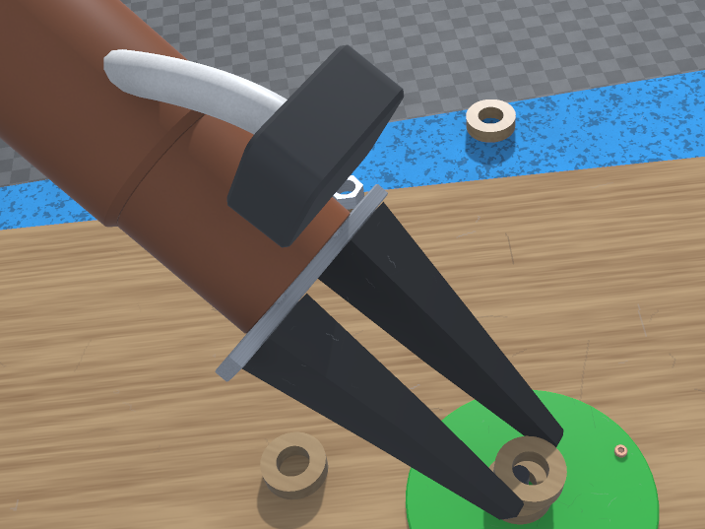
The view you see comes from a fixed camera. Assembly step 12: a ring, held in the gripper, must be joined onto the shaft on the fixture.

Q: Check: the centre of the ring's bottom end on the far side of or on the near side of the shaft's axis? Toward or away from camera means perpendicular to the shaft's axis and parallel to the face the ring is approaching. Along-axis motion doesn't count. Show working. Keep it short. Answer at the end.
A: Bottom at (528, 477), shaft at (519, 474)
Gap along the axis ≈ 1.0 mm
Pushed straight on, it lands at (528, 478)
Its miss has a component of 3.8 px to the near side
Scale that way ≈ 2.38 px/mm
Offset = 3.8 / 2.38 = 1.6 mm
Answer: near side
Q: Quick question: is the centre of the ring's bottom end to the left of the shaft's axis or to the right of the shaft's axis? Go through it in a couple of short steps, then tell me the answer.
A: Bottom at (528, 477), shaft at (519, 474)
Gap along the axis ≈ 1.0 mm
Pushed straight on, it lands at (528, 478)
Its miss has a component of 9.1 px right
Scale that way ≈ 2.66 px/mm
Offset = 9.1 / 2.66 = 3.4 mm
Answer: right
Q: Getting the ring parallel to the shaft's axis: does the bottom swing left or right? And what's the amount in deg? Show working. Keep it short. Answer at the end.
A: Bottom at (528, 477)
10 mm back along its center line: (531, 465)
If it were straight, that would be at (529, 464)
The difference has a component of 1.8 px right
At about 2.73 px/mm, that's 1.8 / 2.73 = 0.7 mm
Its top leans asin(0.7 / 10) = 4° that way, so its bottom points left
Answer: right, 4°
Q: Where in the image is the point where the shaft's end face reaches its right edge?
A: (529, 475)
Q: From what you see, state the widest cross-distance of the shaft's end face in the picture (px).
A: 20 px
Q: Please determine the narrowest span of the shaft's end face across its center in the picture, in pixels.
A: 18 px
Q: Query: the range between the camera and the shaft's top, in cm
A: 35.4 cm
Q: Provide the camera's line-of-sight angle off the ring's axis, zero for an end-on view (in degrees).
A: 27°
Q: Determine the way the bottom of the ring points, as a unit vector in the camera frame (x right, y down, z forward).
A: [0.01, 0.61, 0.79]
